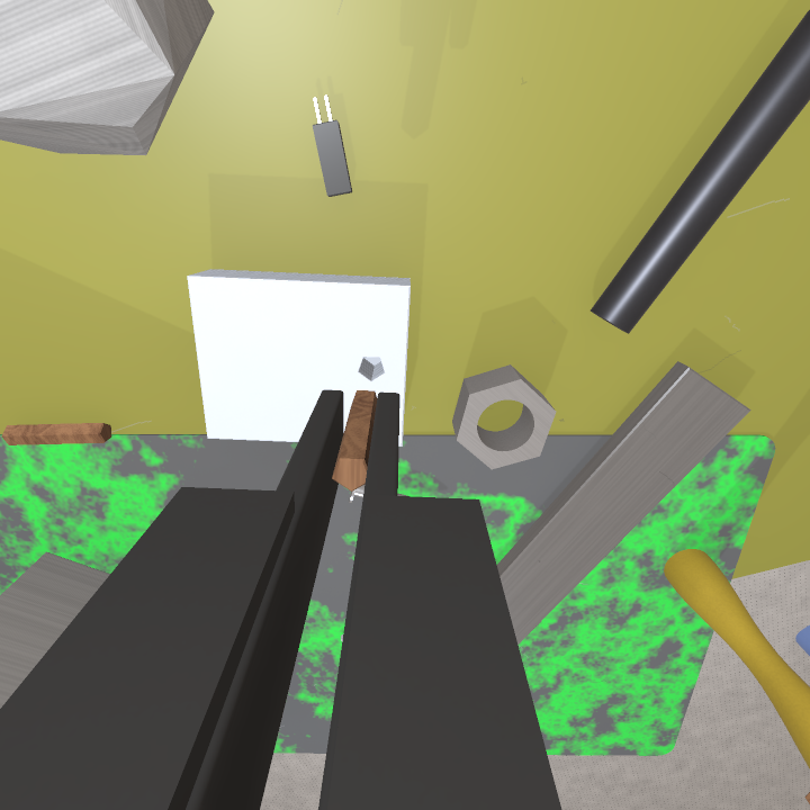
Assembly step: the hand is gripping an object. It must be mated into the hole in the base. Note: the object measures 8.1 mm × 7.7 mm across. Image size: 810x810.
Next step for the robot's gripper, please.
It's lined up and straight, so push it straight in.
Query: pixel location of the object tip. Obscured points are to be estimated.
(365, 401)
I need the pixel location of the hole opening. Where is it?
(371, 368)
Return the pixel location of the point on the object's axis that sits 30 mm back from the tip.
(355, 452)
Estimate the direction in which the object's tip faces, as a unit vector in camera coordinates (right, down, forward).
[0.00, -0.37, 0.93]
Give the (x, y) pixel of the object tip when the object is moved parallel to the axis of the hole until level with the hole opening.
(372, 369)
